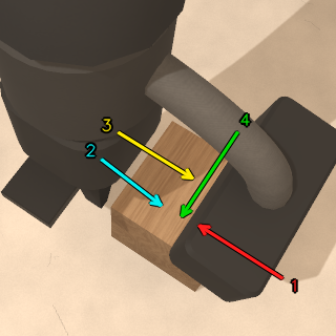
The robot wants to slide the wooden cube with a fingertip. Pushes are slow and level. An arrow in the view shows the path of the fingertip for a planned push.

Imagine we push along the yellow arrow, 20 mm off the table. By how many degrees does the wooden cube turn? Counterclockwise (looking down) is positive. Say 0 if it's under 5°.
-25

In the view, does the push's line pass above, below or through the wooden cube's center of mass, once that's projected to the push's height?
Above it

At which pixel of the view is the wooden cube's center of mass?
[184, 209]

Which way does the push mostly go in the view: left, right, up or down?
right

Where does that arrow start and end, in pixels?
From [118, 132] to [192, 177]
